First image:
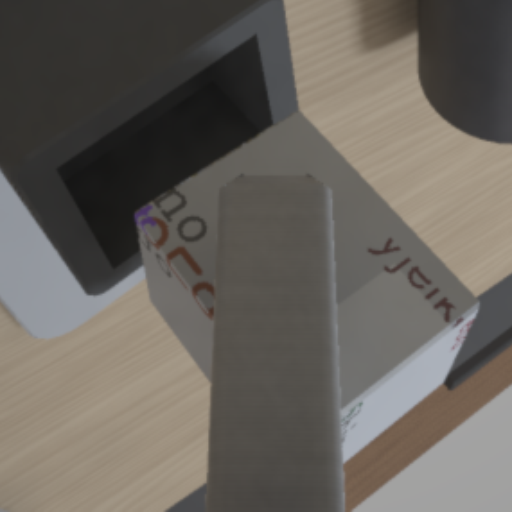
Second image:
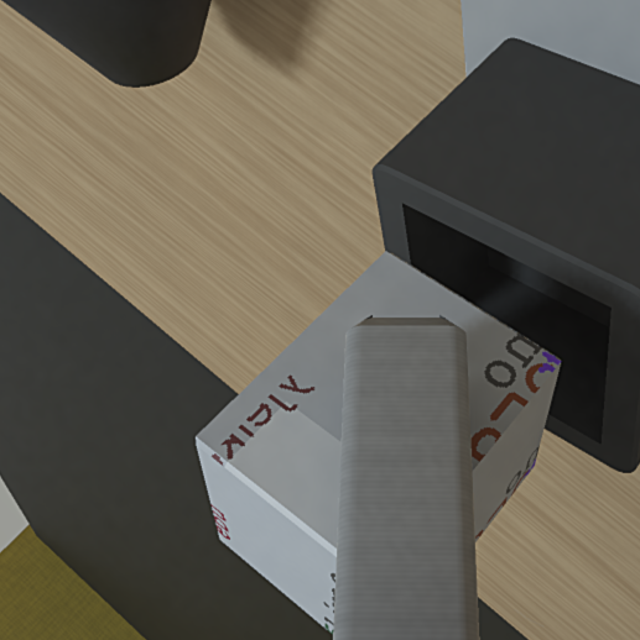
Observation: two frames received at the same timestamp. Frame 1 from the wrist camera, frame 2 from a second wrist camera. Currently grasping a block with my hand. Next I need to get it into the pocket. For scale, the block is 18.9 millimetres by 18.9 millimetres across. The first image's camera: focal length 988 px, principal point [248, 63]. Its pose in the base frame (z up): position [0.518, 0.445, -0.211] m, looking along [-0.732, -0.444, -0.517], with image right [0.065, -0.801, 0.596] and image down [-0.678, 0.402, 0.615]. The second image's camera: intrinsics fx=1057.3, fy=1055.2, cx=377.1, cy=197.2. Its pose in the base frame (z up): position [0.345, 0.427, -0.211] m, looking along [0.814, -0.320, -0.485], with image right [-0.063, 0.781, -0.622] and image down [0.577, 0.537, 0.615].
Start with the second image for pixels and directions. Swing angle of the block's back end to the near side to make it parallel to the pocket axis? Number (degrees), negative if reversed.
-2
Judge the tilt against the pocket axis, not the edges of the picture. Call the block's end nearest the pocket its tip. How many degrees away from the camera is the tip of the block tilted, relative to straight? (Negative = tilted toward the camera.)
2°
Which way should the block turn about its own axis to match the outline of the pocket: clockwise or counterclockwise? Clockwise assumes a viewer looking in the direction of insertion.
Counterclockwise
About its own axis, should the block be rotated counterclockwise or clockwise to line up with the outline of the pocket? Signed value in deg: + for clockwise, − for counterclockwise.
-7
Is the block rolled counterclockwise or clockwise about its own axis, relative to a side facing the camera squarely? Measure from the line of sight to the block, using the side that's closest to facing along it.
Counterclockwise
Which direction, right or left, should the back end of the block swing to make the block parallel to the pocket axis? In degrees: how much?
1 degree right
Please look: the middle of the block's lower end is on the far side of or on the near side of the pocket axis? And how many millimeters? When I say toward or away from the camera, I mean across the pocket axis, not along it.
1 mm to the near side
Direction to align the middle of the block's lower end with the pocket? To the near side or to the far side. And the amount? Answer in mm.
1 mm to the far side
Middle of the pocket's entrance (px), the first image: [180, 158]
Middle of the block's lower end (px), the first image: [219, 206]
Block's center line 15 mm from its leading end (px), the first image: [313, 320]
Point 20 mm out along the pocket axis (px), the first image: [302, 302]
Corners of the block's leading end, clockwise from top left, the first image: [132, 211], [297, 107], [289, 203], [148, 297]
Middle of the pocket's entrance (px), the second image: [503, 326]
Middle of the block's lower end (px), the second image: [464, 359]
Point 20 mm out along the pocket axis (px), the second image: [378, 476]
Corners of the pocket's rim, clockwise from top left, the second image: [401, 202], [611, 307], [601, 444], [421, 340]
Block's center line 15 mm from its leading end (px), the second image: [365, 472]
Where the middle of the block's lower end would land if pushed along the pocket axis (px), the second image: [501, 315]
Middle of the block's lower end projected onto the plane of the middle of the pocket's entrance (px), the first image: [184, 165]
